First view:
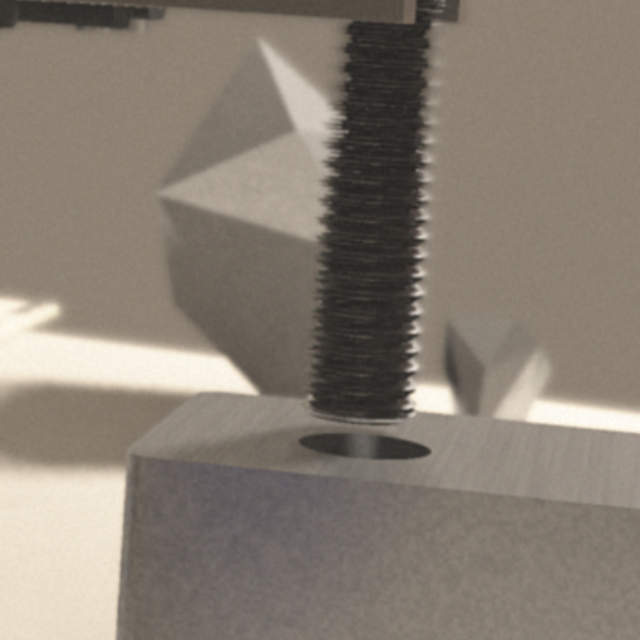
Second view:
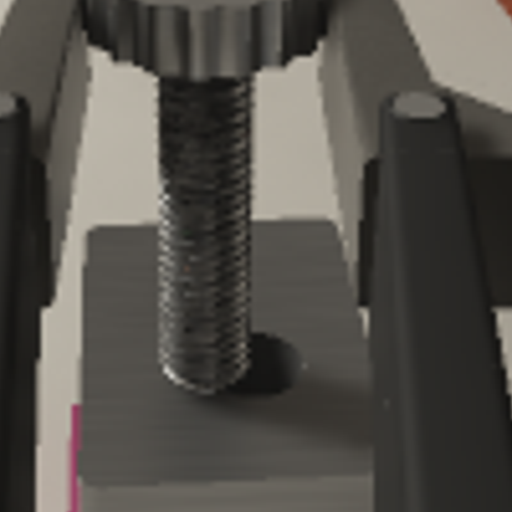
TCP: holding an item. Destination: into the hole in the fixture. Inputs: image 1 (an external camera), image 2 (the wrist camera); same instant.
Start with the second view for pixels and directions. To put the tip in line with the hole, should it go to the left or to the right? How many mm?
7 mm right
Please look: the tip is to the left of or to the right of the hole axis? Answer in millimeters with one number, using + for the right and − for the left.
-7
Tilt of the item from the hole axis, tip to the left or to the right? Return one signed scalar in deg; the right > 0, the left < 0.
0
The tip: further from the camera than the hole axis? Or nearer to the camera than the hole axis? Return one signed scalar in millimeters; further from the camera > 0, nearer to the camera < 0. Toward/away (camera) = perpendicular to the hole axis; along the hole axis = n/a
-2
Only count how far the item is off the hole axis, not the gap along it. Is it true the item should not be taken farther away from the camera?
No
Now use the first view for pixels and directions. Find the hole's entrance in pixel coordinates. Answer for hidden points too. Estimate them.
(364, 446)
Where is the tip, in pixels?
(359, 415)
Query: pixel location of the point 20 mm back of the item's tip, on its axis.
(373, 220)
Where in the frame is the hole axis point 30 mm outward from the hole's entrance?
(388, 144)
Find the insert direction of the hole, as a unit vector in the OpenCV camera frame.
[-0.06, 0.99, 0.13]
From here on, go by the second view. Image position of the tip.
(205, 363)
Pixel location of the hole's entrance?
(254, 364)
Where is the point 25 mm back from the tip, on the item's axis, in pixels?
(205, 206)
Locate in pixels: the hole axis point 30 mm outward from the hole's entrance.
(258, 176)
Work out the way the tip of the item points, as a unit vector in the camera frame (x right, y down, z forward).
[0.00, 0.89, 0.46]
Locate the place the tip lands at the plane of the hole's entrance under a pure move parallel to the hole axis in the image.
(205, 374)
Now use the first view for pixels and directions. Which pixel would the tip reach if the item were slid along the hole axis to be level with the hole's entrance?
(357, 432)
